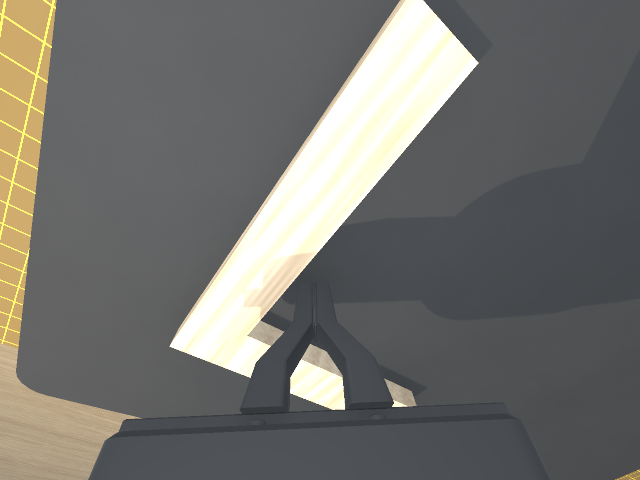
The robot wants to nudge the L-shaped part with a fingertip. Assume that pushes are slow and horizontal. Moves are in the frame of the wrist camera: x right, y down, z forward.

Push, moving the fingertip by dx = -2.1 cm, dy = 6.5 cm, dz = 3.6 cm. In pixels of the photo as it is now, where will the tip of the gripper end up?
(279, 390)

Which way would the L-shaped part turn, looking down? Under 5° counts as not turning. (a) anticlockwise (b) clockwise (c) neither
c
